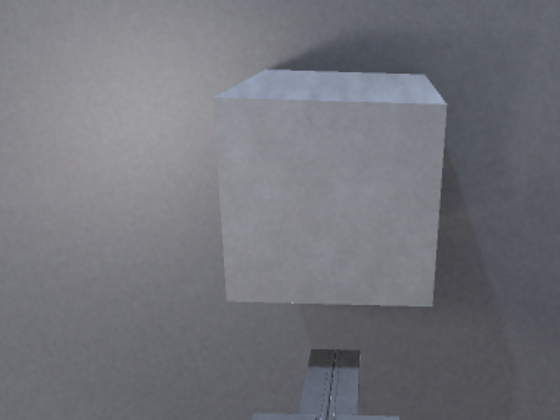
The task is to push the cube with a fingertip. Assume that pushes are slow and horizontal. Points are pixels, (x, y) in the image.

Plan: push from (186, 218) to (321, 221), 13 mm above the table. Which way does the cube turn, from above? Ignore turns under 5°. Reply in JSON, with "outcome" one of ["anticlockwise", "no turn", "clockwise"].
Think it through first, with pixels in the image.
In the image, it goes mostly right.
The center of mass is at (338, 173). Projected to the push's height, it's at (341, 159).
The push's line passes below the center of mass.
Pushing right, below the center of mass, turns it counterclockwise.
Answer: {"outcome": "anticlockwise"}
